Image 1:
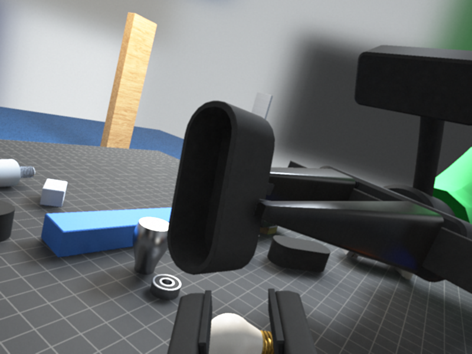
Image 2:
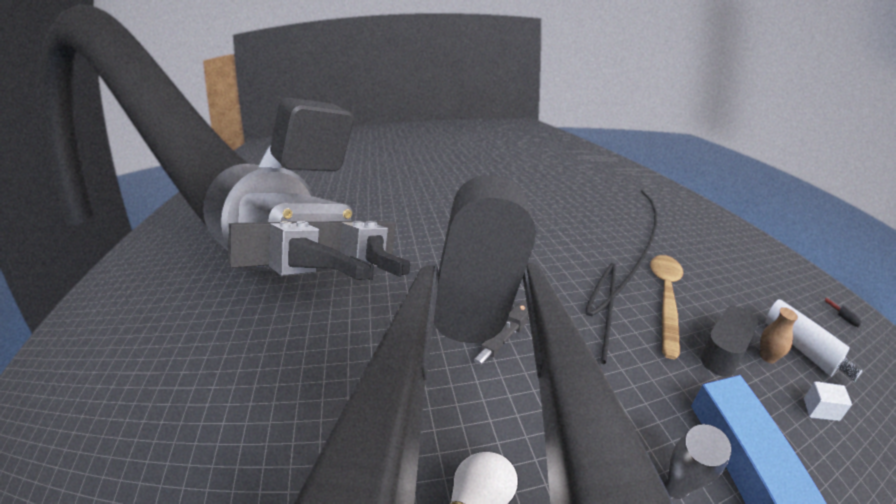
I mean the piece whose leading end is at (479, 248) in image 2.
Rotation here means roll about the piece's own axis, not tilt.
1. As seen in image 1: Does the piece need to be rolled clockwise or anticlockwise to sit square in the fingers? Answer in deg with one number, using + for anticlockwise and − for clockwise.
-14
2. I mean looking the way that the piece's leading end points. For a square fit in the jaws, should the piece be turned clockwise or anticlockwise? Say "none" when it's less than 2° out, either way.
anticlockwise
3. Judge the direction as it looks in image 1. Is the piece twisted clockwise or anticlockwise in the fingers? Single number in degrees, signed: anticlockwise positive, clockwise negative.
+14
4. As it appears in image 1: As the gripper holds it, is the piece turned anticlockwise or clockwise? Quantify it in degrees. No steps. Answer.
anticlockwise, 14°
